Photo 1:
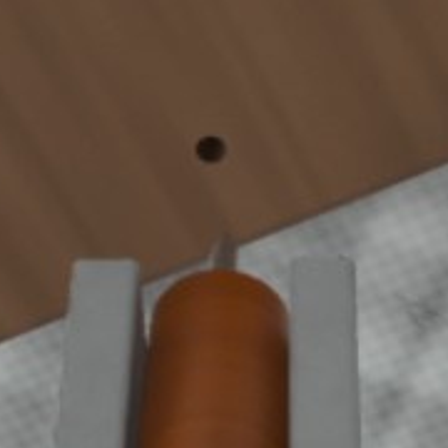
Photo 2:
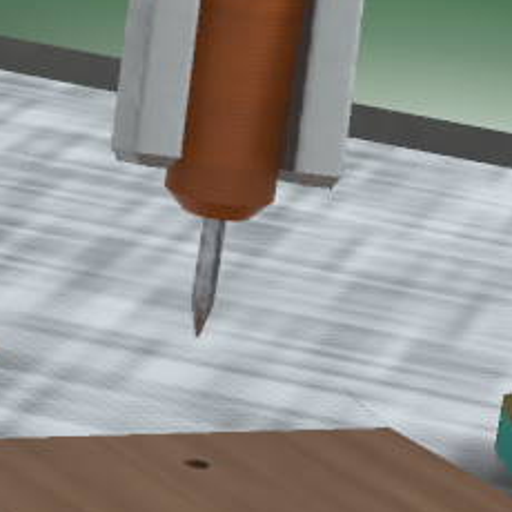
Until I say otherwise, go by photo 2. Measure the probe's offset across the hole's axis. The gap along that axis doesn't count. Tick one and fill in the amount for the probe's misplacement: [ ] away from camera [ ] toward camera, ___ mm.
Away from camera, 1 mm

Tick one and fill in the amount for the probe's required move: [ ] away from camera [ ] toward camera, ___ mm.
Toward camera, 1 mm

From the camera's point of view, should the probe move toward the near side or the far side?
Toward the near side.

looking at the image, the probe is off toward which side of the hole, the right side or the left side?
the left side
